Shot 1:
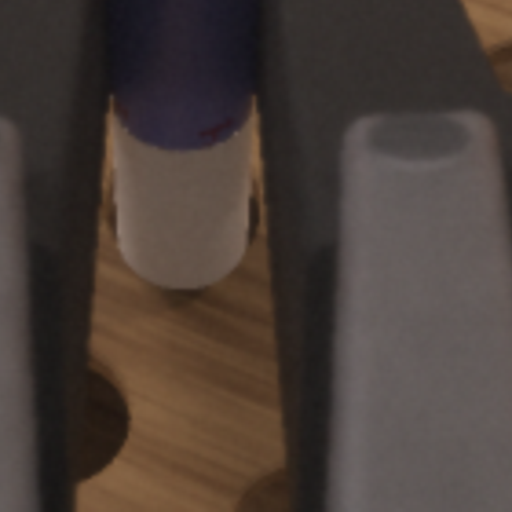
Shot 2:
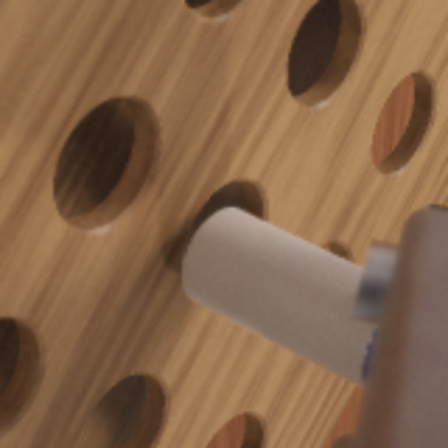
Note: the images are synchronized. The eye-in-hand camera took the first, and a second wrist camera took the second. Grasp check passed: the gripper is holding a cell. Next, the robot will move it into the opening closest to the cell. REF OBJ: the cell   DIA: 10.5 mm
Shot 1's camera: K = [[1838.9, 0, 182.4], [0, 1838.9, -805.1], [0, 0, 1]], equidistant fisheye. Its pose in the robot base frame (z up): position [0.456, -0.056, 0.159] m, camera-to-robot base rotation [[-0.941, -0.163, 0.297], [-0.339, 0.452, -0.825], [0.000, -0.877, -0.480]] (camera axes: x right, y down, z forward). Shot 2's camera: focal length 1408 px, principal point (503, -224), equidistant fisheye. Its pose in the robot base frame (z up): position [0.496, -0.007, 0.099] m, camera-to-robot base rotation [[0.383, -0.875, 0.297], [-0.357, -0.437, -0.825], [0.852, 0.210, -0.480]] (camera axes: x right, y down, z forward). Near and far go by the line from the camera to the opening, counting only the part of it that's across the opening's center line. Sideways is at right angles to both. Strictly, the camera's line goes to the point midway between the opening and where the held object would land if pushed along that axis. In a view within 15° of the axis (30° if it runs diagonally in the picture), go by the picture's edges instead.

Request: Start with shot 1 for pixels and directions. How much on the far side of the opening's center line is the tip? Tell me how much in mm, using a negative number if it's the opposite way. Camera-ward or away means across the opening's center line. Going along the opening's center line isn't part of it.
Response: -4.7

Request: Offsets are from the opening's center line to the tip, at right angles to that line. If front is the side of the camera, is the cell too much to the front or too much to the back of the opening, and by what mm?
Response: Too much to the front, 4.7 mm.

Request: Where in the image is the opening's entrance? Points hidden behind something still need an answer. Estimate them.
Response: (184, 202)

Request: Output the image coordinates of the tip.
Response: (182, 237)

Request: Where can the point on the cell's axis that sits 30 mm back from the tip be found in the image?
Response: (182, 32)

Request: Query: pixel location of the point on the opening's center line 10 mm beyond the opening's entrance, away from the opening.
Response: (184, 142)

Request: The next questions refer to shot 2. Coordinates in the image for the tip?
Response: (213, 253)

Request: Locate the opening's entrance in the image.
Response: (226, 239)

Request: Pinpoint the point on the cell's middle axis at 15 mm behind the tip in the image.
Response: (333, 313)

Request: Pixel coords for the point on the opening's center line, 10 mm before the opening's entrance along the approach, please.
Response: (302, 277)

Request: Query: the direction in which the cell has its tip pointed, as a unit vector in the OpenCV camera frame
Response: [-0.86, -0.21, 0.47]

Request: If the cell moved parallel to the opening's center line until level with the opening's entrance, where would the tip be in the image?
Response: (197, 245)

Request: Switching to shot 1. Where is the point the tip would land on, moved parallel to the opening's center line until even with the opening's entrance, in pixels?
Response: (182, 249)
